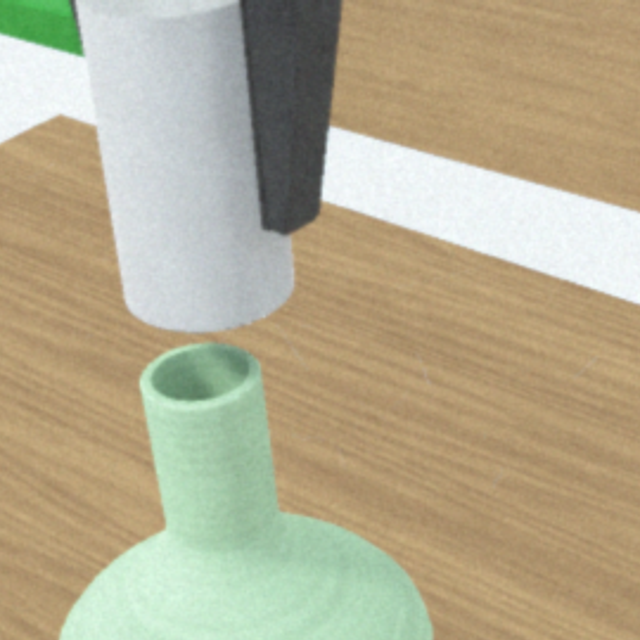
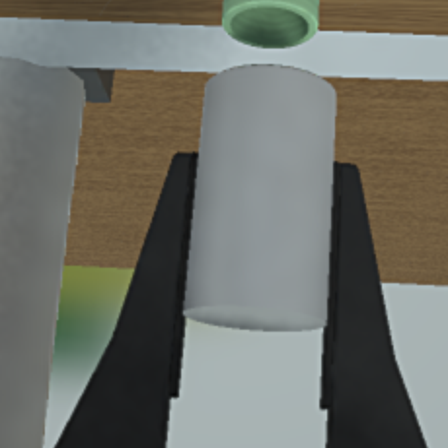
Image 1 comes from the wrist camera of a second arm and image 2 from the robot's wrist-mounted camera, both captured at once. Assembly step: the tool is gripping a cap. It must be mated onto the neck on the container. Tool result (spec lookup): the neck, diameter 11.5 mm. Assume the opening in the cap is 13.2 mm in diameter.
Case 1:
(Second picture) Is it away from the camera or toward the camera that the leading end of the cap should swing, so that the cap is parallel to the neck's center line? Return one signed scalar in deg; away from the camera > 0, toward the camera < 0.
1
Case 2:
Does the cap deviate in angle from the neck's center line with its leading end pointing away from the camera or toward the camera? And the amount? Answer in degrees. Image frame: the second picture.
toward, 1 degree
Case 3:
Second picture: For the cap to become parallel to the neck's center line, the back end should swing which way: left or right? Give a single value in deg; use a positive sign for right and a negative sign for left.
0
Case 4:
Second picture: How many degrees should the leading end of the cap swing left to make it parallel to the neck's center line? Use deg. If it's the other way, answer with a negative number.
0
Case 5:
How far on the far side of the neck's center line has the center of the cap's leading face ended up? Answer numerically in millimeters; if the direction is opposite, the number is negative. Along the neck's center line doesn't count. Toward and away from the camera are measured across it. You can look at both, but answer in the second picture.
3.1
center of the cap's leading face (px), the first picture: (210, 290)
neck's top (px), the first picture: (200, 373)
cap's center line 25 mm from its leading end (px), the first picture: (175, 13)
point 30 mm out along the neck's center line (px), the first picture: (149, 54)
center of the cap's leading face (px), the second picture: (270, 91)
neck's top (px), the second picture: (269, 27)
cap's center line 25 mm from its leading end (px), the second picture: (256, 297)
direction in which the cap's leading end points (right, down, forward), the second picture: [0.08, -0.94, 0.32]
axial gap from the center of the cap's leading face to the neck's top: 7.0 mm
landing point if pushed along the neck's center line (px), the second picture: (273, 39)
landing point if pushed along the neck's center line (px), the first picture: (219, 357)
